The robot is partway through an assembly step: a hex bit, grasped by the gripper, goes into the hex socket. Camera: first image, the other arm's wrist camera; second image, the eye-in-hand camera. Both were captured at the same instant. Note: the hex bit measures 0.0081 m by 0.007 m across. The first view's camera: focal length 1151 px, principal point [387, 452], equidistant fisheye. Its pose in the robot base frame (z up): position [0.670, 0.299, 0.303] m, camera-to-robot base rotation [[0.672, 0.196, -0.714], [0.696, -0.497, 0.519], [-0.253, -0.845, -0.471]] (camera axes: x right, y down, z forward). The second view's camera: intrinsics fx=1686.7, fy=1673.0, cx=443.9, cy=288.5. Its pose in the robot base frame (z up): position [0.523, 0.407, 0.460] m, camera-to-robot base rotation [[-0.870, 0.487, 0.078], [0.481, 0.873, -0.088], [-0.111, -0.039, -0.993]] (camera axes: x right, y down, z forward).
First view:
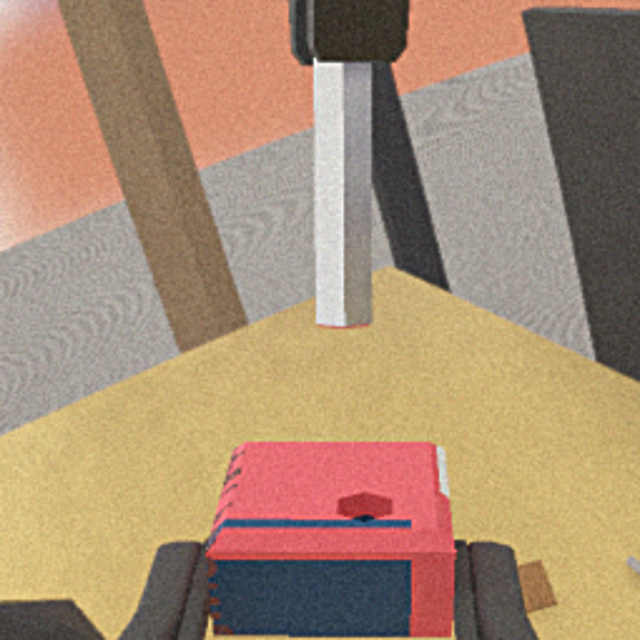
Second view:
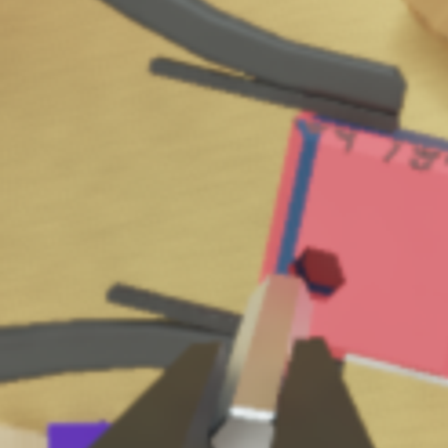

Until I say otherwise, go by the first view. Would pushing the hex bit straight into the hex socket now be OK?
Not yet. Swing the hex bit's tail end 9° to the near side, pivoting on its tip. Roll it 3° clockwise, as seen from its tail end. Shift the hex bit 2.4 mm right. Then slide it straight in.
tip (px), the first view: [344, 324]
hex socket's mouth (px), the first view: [364, 506]
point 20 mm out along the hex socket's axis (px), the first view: [363, 370]
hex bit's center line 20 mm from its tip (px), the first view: [343, 167]
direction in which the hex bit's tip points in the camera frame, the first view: [0.00, 0.96, 0.29]
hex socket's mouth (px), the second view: [316, 274]
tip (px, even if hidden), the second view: [282, 300]
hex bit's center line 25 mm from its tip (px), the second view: [268, 358]
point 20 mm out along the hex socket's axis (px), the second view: [287, 306]
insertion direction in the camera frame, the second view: [0.11, -0.22, 0.97]
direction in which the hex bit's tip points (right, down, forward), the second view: [-0.03, -0.26, 0.97]
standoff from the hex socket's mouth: 26.4 mm
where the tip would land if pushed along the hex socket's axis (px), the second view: [320, 258]
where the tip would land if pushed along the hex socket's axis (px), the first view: [347, 506]

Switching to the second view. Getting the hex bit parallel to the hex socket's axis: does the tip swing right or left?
right
